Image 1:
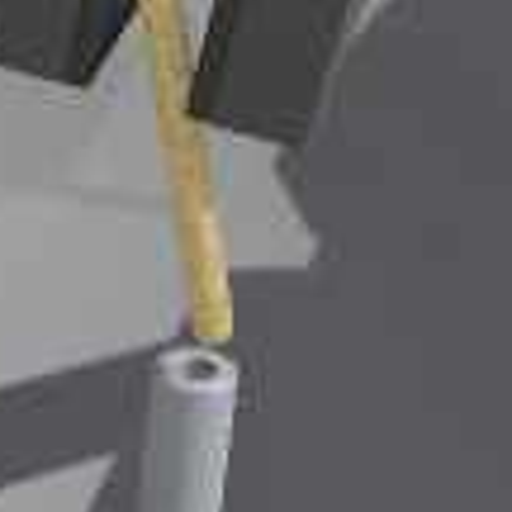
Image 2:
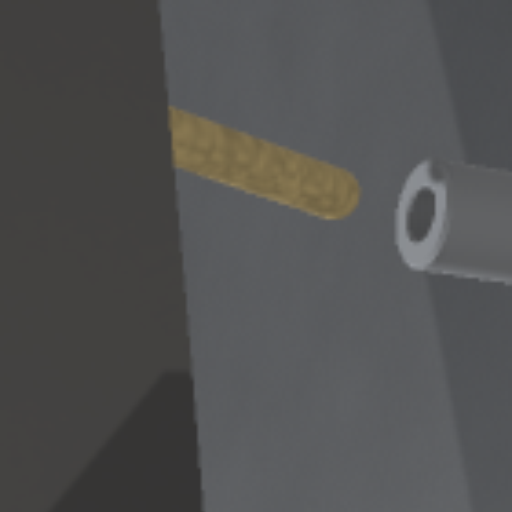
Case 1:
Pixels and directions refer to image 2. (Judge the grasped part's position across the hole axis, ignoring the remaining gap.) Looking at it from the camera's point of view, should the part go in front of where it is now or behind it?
front

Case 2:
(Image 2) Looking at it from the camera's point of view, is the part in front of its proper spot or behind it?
behind

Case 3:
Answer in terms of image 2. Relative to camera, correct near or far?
Near

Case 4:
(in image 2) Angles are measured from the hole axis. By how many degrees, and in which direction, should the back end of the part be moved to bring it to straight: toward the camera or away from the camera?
12.8°, away from the camera

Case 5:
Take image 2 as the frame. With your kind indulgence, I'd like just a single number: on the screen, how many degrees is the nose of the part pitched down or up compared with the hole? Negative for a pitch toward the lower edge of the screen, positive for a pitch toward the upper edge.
-7.6°

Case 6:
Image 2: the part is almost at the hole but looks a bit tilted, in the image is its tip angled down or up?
its tip is angled down.

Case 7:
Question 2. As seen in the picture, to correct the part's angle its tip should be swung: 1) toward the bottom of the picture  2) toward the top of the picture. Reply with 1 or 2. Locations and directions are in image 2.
2
